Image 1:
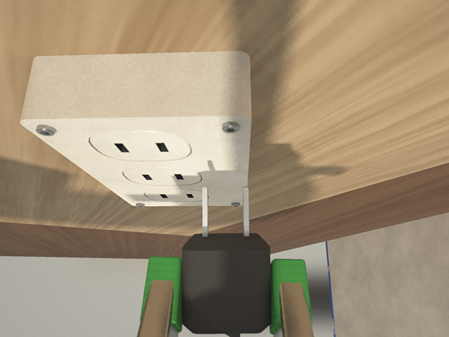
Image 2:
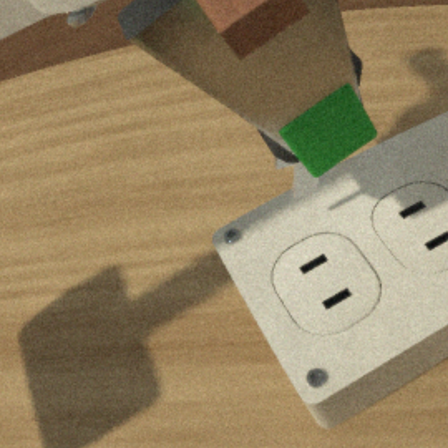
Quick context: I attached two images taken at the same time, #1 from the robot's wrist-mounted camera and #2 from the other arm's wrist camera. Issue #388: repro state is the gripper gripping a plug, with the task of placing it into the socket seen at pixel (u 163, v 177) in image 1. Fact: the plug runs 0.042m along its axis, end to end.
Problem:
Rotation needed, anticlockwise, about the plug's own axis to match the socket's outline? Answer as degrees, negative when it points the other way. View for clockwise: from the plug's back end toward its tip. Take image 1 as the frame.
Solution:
2
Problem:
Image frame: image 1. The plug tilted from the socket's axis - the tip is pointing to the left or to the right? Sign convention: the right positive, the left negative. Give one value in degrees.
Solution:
-2
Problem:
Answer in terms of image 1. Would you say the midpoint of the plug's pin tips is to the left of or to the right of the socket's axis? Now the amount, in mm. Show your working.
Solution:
Tip at (225, 186), socket at (163, 177)
Gap along the axis ≈ 10.8 mm
Pushed straight in, it lands at (225, 154)
Its miss has a component of 60.8 px to the right
Scale that way ≈ 2.78 px/mm
Offset = 60.8 / 2.78 = 21.9 mm
=> 21.9 mm right
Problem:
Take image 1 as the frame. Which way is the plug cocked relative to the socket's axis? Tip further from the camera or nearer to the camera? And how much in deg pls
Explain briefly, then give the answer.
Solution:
If it were straight, the plug would be seen about 74° from end-on
It's seen about 90° from end-on
Its back end leans 90 - 74 = 16° further from the camera, so its tip points nearer to the camera
=> 16° nearer
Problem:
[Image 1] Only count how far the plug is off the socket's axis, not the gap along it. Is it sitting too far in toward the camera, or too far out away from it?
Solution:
Too far in toward the camera
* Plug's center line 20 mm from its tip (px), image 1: (226, 250)
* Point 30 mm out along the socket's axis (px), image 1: (158, 254)
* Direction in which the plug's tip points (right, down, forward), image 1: [-0.01, -1.00, 0.06]
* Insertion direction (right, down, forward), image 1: [0.00, -0.95, 0.32]
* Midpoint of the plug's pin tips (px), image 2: (295, 180)
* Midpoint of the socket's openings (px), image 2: (425, 224)
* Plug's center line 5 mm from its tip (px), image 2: (296, 165)
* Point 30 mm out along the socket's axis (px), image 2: (421, 146)
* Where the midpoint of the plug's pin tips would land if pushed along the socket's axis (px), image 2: (303, 205)
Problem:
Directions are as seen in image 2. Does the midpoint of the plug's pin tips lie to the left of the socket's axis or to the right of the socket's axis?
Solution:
Left
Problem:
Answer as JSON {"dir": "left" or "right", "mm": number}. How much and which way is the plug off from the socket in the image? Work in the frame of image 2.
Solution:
{"dir": "left", "mm": 31.7}
